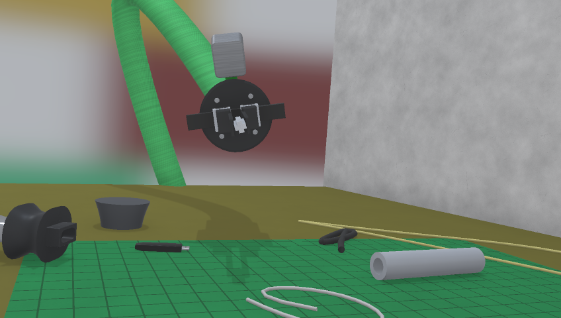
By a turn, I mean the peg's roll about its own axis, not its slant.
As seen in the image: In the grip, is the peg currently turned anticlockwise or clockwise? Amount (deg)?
8 degrees anticlockwise
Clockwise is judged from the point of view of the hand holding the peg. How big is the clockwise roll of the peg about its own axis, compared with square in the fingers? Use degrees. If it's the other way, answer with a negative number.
+8
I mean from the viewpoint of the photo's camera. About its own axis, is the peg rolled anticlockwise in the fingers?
Yes
